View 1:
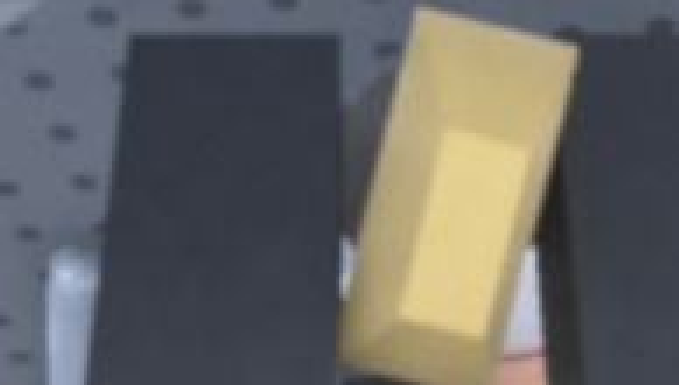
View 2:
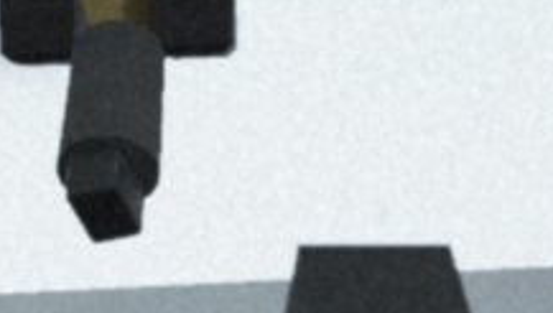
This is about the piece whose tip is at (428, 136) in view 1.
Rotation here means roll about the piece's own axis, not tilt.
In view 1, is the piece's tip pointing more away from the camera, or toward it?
Away

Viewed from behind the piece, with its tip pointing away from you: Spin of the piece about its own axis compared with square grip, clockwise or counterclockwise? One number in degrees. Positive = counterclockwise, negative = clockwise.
-14

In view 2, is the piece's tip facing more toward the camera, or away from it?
Toward

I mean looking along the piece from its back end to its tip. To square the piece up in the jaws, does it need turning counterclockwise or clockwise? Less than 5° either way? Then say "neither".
Counterclockwise
